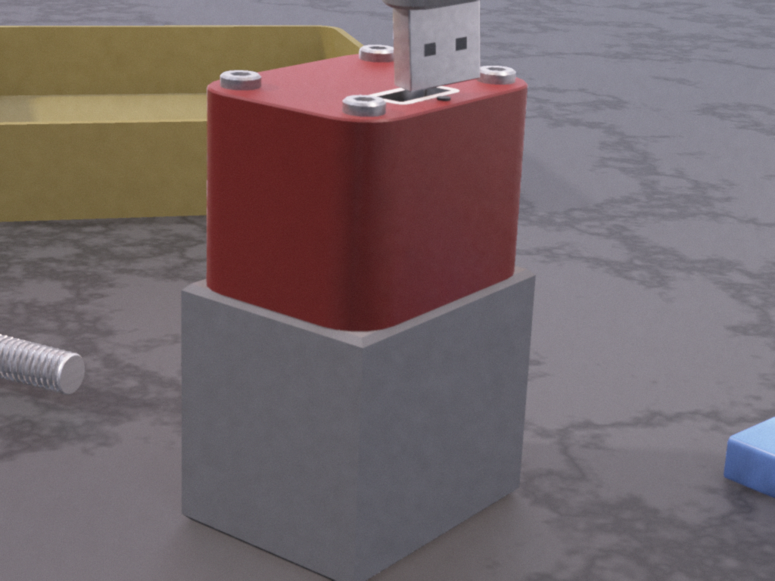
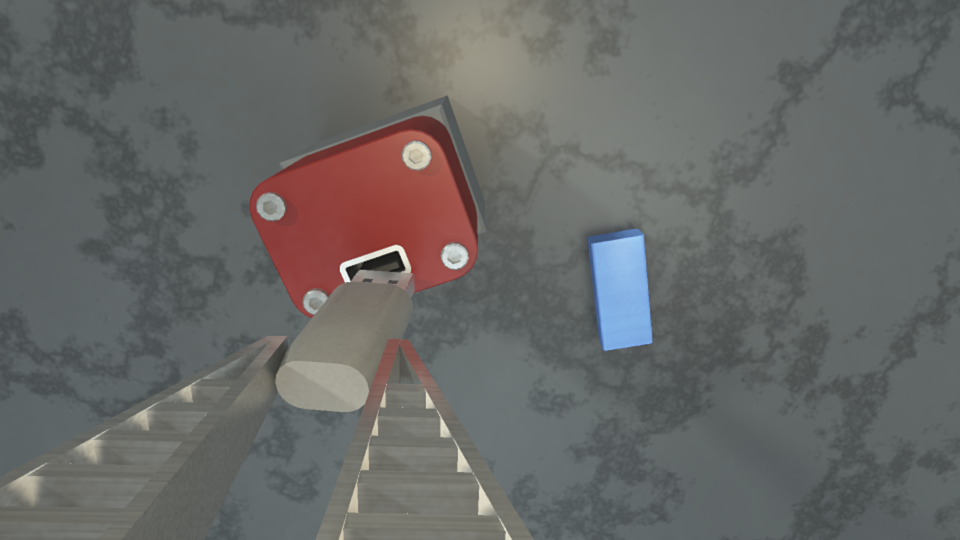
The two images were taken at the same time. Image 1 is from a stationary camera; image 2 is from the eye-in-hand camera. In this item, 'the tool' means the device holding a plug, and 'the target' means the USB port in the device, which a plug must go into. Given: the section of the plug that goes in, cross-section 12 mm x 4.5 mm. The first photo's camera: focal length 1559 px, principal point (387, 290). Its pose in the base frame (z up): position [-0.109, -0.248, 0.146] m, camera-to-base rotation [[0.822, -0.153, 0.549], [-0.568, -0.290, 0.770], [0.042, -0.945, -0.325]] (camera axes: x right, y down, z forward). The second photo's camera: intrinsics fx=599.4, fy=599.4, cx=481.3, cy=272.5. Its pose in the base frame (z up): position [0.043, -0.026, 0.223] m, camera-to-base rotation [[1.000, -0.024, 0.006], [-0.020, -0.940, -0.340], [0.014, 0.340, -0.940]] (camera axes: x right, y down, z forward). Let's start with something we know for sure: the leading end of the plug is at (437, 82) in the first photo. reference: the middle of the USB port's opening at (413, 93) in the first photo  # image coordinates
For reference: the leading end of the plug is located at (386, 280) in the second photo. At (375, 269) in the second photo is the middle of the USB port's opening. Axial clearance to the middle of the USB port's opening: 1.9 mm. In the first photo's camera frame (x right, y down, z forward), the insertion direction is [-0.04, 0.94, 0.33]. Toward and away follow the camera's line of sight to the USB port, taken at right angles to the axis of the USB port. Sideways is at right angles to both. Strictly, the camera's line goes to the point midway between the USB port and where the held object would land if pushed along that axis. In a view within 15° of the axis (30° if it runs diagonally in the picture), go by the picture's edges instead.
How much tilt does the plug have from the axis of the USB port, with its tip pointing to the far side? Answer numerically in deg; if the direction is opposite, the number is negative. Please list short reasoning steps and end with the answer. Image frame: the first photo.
Tip at (437, 82)
10 mm back along its center line: (436, 13)
If it were straight, that would be at (441, 12)
The difference has a component of 0.9 px to the near side
At about 1.1 px/mm, that's 0.9 / 1.1 = 0.8 mm
Its tail end leans asin(0.8 / 10) = 5° that way, so its tip points to the far side
Answer: 5
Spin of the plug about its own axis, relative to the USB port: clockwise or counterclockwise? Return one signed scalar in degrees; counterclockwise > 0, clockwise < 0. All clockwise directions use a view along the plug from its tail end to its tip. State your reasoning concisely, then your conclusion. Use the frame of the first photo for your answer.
Across its tip, its midline runs from (401, 89) to (472, 75)
Matched to the USB port, that would run from (412, 92) to (461, 72)
So it's rolled about 21° clockwise
Answer: -21
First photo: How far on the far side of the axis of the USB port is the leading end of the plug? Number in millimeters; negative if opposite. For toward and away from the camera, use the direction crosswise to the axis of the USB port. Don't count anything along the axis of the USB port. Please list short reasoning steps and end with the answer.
The first photo: tip at (437, 82), USB port at (413, 93)
The second photo: tip at (386, 280), USB port at (375, 269)
Let g be the gap along the axis, d the offset away from the first photo's camera, and s the offset to the right in the first photo
s ≈ 3.3 mm
In the first photo it looks 1.8 mm out along the axis: 0.98 g + 0.2 d = 1.8
In the second photo it looks 1.3 mm out along the axis: 0.37 g - 0.92 d + 0.15 s = 1.3
Solving: g = 1.9 mm, d = -0.1 mm
Answer: -0.1
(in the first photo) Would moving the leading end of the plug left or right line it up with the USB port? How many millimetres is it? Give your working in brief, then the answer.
Tip at (437, 82), USB port at (413, 93)
Gap along the axis ≈ 1.9 mm
Pushed straight in, it lands at (436, 95)
Its miss has a component of 23.1 px right
Scale that way ≈ 6.96 px/mm
Offset = 23.1 / 6.96 = 3.3 mm
Answer: Left, 3.3 mm
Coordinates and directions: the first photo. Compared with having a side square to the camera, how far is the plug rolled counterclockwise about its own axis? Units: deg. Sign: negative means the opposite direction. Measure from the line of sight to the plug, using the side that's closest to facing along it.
33
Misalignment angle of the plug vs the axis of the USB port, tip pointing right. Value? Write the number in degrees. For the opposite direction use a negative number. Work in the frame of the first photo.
4
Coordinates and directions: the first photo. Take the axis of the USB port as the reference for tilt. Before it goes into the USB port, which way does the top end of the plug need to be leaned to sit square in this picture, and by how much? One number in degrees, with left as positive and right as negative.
-4°
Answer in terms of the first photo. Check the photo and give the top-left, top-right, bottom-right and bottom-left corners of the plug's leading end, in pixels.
(393, 85), (463, 71), (481, 78), (410, 93)
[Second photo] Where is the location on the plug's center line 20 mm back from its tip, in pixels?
(361, 322)
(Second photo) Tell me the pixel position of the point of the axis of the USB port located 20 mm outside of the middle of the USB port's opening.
(359, 304)
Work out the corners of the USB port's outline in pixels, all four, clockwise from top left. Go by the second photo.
(344, 267), (398, 249), (406, 270), (353, 288)
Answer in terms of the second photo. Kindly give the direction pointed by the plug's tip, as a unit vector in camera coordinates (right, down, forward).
[0.09, -0.37, 0.93]
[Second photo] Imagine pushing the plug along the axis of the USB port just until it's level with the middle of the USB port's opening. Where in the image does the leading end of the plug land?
(388, 277)
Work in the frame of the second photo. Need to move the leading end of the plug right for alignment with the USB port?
No
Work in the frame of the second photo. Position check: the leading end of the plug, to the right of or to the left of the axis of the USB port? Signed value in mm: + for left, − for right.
-3.2
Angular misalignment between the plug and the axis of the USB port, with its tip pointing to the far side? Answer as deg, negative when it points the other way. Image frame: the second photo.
-4
